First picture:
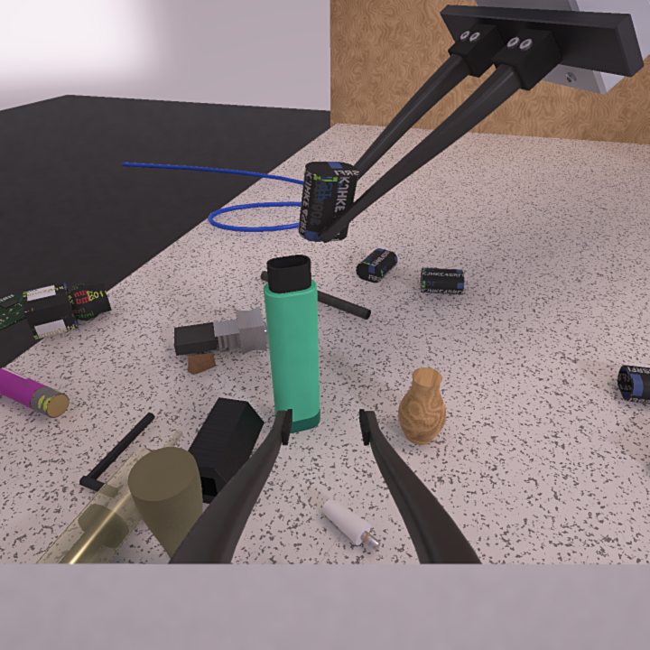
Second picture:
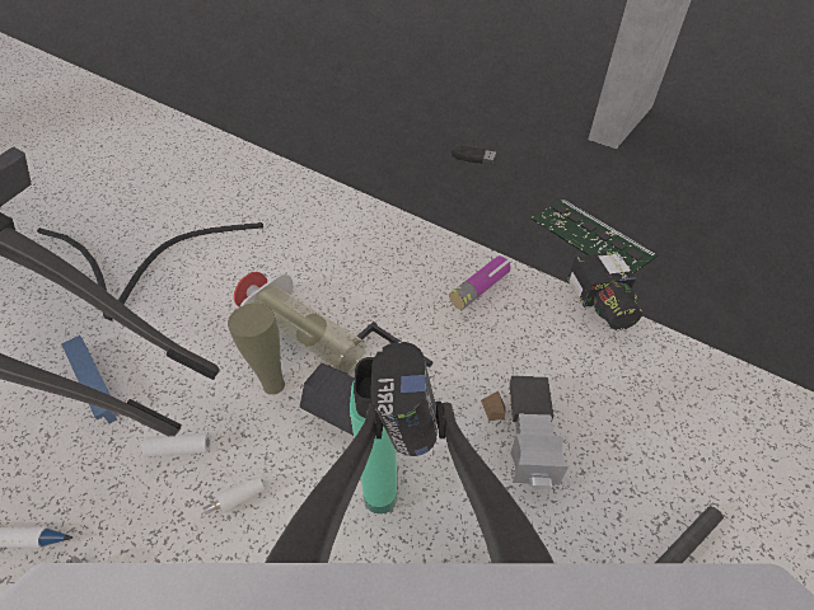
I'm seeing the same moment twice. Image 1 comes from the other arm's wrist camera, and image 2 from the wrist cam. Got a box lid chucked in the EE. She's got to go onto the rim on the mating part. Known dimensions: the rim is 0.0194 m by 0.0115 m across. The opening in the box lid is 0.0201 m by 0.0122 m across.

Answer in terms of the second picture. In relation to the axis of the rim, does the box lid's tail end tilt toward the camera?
yes

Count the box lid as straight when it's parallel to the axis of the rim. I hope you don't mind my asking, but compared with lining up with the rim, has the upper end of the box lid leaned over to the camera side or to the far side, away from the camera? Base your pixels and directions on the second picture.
Camera side

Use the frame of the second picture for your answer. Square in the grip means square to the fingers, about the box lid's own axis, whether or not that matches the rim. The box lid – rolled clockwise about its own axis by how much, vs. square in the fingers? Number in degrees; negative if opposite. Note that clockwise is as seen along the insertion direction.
-0.2

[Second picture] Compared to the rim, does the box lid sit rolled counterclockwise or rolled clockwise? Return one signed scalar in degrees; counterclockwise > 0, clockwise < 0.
-0.2

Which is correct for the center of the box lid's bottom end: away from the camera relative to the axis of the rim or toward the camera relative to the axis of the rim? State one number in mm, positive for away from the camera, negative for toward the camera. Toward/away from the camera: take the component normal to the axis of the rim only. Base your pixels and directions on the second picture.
-21.5

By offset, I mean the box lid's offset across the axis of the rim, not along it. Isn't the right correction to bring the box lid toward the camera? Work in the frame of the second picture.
No

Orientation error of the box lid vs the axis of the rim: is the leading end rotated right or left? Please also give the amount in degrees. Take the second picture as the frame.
9.1 degrees right

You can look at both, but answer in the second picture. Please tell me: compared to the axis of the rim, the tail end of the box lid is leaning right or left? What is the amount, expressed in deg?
9.1 degrees left
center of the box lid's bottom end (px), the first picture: (322, 232)
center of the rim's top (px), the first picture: (288, 261)
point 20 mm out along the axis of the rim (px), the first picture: (286, 218)
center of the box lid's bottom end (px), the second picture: (414, 422)
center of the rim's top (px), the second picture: (370, 378)
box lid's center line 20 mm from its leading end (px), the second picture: (404, 395)
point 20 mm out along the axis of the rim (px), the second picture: (366, 343)
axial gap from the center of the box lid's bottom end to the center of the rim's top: 4.0 mm
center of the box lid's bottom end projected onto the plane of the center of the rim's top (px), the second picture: (413, 428)
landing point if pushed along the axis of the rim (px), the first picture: (322, 240)
